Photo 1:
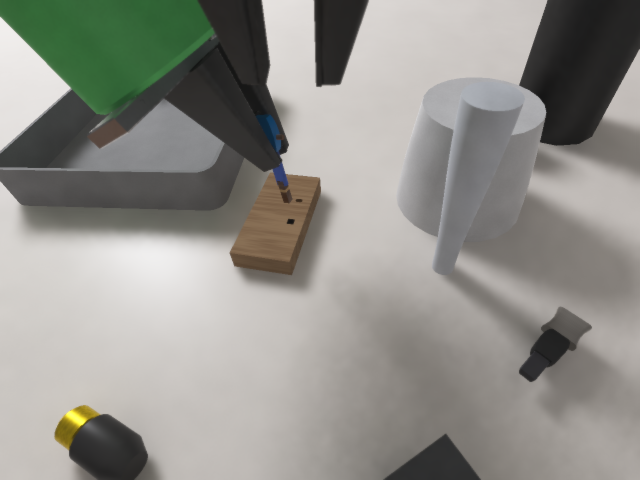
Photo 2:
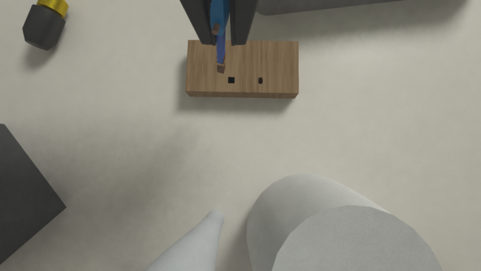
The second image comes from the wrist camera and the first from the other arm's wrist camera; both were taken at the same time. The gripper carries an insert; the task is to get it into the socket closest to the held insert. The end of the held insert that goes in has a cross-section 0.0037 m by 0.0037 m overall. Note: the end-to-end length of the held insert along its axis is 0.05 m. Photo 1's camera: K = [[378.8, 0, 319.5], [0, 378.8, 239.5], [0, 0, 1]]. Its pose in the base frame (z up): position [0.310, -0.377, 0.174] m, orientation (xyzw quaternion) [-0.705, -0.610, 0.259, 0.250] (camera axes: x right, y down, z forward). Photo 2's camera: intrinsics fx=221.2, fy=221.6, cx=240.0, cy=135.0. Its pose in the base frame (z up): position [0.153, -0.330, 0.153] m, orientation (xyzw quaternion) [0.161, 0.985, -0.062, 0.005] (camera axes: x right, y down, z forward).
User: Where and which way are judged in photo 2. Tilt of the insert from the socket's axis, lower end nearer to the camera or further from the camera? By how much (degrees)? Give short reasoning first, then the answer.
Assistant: If it were straight, the insert would be seen about 24° from end-on
It's seen about 33° from end-on
Its top leans 33 - 24 = 9° further from the camera, so its lower end points nearer to the camera
Answer: nearer, 9°
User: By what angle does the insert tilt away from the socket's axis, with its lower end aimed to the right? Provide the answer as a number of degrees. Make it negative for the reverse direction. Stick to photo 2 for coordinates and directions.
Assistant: -8
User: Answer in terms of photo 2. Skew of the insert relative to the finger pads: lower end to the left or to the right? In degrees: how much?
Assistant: left, 6°
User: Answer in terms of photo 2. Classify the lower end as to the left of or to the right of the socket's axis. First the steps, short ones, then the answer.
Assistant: Lower end at [221, 70], socket at [231, 80]
Gap along the axis ≈ 20.7 mm
Pushed straight in, it lands at [224, 83]
Its miss has a component of 7.0 px to the left
Scale that way ≈ 1.52 px/mm
Offset = 7.0 / 1.52 = 4.6 mm
Answer: left
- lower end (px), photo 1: [288, 201]
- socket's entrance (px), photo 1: [290, 221]
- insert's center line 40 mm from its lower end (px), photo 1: [267, 134]
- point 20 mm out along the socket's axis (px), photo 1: [286, 196]
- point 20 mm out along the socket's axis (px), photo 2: [228, 67]
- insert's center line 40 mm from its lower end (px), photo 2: [220, 12]
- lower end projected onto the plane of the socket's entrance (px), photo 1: [292, 226]
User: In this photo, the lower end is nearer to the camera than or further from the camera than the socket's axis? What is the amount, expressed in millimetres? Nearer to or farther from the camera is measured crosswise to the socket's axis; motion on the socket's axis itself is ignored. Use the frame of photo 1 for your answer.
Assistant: nearer, 4.7 mm
